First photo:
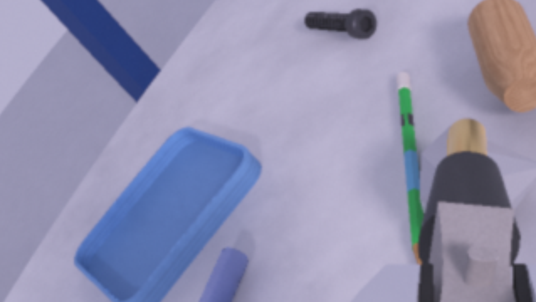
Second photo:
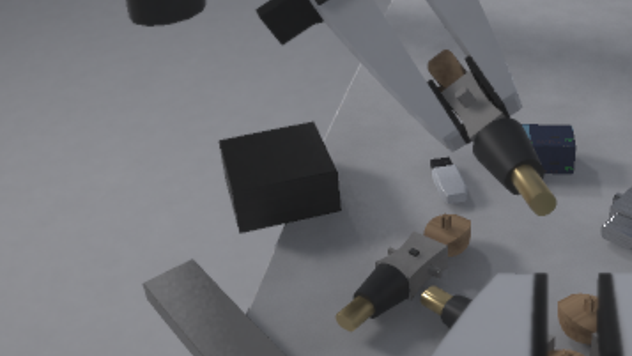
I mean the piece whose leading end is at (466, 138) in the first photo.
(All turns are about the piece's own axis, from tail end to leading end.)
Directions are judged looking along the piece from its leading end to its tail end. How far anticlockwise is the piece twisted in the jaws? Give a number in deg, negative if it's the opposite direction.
7

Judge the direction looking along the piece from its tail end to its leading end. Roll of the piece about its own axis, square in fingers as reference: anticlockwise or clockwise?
Clockwise

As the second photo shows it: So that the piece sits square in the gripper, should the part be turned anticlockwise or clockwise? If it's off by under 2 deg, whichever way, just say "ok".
Clockwise
